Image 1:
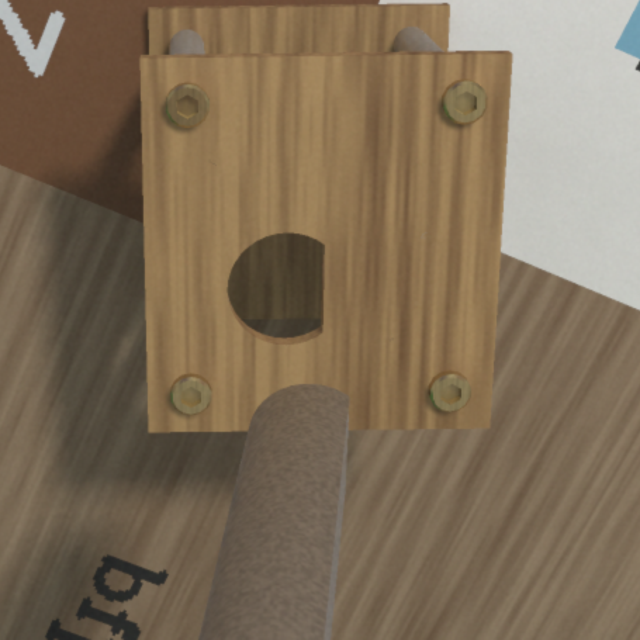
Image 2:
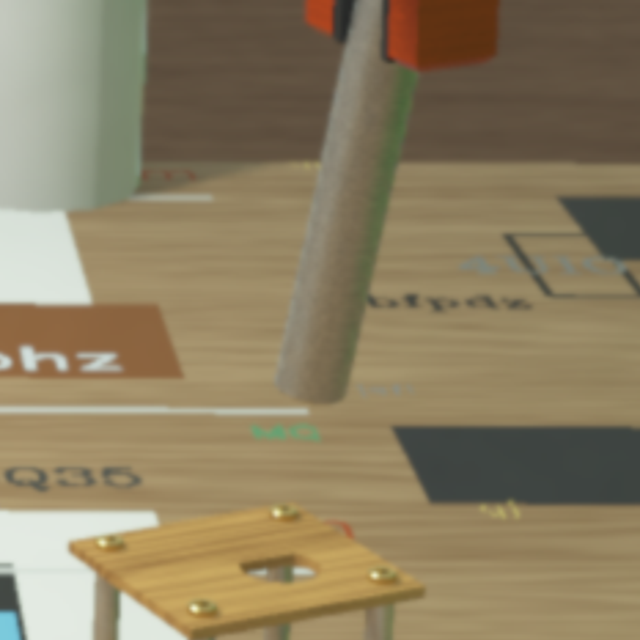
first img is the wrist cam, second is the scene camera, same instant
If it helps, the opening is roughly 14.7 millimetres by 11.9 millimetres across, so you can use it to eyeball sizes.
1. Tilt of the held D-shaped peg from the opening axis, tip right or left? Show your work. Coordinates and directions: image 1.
Tip at [311, 437]
30 mm back along its center line: [284, 615]
If it were straight, that would be at [343, 596]
The difference has a component of 61.6 px left
At about 12.19 px/mm, that's 61.6 / 12.19 = 5.1 mm
Its tail end leans asin(5.1 / 30) = 10° that way, so its tip points right
Answer: right

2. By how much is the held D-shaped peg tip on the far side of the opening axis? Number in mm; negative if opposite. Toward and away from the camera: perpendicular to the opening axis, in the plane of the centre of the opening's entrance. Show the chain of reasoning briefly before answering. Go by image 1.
Image 1: tip at [311, 437], opening at [286, 289]
Image 2: tip at [309, 390], opening at [280, 567]
Let g be the gap along the axis, d the offset away from image 1's camera, and s the offset to the right in image 1
s ≈ -0.6 mm
In image 1 it looks 15.3 mm out along the axis: 0.34 g + 0.94 d = 15.3
In image 2 it looks 31.5 mm out along the axis: 0.93 g + 0.27 d + 0.27 s = 31.5
Solving: g = 32.8 mm, d = 4.4 mm
Answer: 4.4

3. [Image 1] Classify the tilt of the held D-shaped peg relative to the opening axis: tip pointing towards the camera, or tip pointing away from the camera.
towards

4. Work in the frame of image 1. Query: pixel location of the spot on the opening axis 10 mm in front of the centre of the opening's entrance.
[292, 318]

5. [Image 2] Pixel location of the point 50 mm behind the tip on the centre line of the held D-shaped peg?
[366, 130]

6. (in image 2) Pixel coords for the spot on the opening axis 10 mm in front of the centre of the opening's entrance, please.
[283, 515]

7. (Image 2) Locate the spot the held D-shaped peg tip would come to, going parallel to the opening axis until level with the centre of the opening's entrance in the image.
[300, 563]

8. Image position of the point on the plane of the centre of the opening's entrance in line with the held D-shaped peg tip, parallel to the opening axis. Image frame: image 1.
[288, 322]

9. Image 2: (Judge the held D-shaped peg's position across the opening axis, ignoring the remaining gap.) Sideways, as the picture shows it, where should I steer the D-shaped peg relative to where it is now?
Further left

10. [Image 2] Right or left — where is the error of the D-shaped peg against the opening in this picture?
Right
